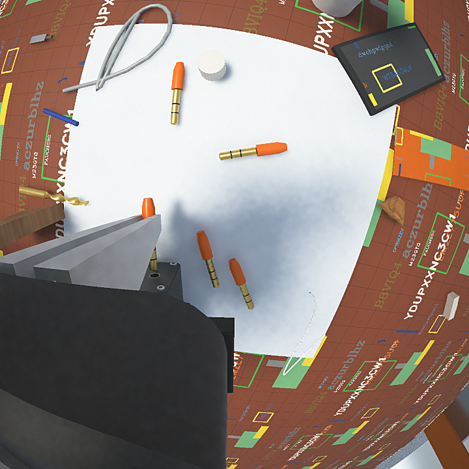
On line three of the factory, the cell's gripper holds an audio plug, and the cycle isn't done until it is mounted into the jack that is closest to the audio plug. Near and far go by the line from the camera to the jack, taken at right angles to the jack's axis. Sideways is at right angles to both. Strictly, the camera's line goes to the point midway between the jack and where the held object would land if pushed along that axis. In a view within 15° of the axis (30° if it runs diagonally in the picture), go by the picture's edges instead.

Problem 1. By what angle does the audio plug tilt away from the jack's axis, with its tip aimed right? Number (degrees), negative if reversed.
0
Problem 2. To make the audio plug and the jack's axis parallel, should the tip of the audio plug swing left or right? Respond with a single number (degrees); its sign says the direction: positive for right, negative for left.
0
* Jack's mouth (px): (154, 275)
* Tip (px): (153, 269)
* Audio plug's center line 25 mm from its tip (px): (150, 238)
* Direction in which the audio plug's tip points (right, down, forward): [-0.02, 0.95, 0.30]
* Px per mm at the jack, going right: 1.3
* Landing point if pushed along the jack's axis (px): (154, 275)
